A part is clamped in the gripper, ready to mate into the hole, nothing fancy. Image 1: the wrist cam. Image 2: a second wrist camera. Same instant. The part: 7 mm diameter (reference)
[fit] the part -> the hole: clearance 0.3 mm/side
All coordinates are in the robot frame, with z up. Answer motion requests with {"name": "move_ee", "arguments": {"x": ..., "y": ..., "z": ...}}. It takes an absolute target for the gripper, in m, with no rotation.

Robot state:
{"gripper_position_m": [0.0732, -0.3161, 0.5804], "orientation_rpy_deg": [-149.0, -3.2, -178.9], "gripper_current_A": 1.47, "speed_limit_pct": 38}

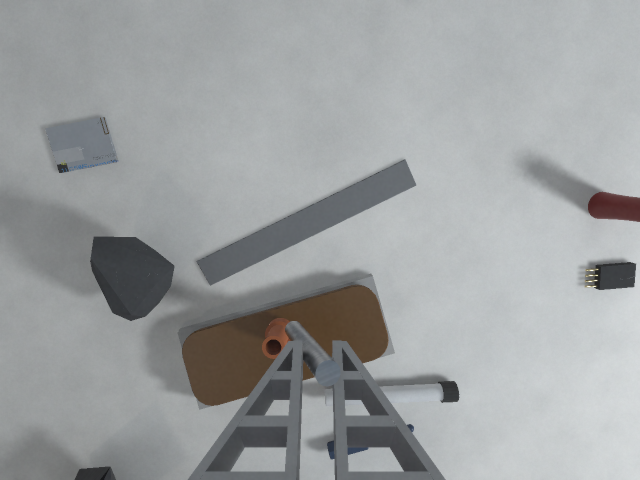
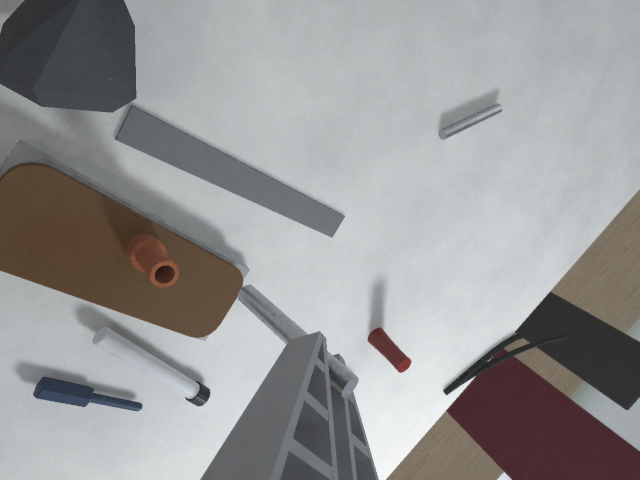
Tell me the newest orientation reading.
[-149.0, -3.2, -178.9]

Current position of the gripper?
[0.0732, -0.3161, 0.5804]
